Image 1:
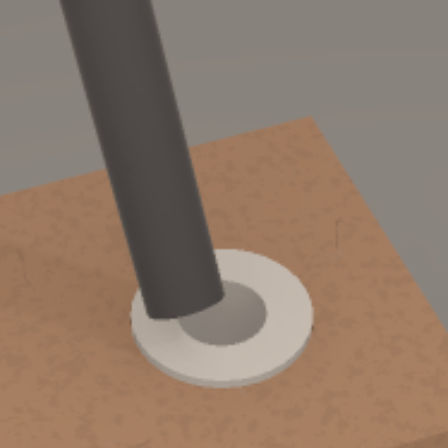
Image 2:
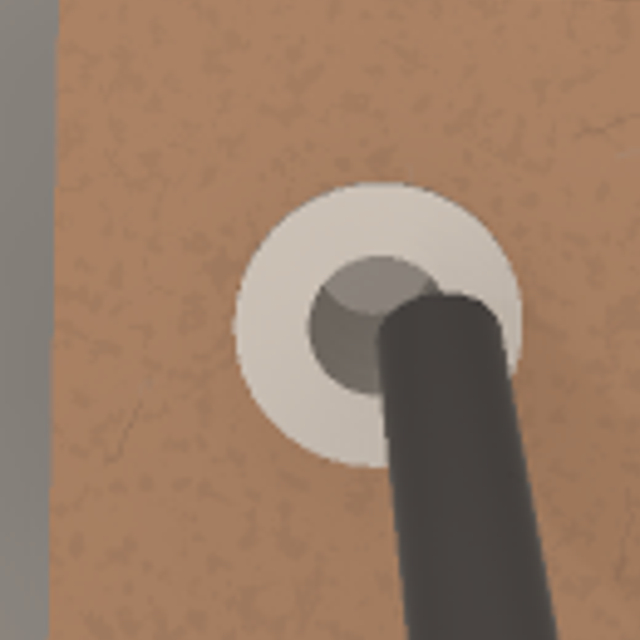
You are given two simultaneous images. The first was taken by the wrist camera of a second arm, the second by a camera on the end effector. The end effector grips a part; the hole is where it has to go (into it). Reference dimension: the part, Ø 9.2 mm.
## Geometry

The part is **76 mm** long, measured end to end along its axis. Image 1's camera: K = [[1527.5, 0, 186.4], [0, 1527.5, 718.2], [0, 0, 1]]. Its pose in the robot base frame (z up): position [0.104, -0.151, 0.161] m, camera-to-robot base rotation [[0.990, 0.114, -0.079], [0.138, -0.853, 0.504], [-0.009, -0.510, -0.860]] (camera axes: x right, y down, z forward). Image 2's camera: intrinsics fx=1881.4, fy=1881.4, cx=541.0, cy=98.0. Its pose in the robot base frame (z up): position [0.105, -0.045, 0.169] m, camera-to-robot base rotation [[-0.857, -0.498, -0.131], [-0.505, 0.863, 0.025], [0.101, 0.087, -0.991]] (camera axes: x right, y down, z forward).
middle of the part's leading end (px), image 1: [185, 303]
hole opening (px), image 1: [221, 312]
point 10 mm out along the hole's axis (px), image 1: [222, 245]
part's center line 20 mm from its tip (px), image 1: [138, 124]
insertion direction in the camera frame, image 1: [0.01, 0.51, 0.86]
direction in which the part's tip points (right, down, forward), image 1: [0.25, 0.82, 0.51]
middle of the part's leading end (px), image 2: [439, 340]
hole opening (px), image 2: [379, 326]
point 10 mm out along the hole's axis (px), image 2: [382, 356]
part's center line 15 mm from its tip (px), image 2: [461, 495]
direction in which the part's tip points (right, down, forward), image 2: [-0.14, -0.58, 0.80]
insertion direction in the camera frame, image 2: [-0.10, -0.09, 0.99]
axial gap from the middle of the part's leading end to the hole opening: 0.0024 m
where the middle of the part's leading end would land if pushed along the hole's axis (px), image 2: [437, 333]
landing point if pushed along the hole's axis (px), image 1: [186, 319]
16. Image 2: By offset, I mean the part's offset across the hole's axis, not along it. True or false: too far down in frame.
True
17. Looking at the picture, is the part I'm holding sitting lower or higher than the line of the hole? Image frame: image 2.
lower
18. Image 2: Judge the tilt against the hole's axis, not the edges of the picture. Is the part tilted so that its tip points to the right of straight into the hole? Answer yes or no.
no
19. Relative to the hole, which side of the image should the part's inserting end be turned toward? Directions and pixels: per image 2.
Right
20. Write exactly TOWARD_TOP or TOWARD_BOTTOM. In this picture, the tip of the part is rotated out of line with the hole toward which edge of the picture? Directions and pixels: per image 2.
TOWARD_TOP
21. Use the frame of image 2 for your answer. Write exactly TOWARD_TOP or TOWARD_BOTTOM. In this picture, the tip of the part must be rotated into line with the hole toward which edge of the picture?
TOWARD_BOTTOM
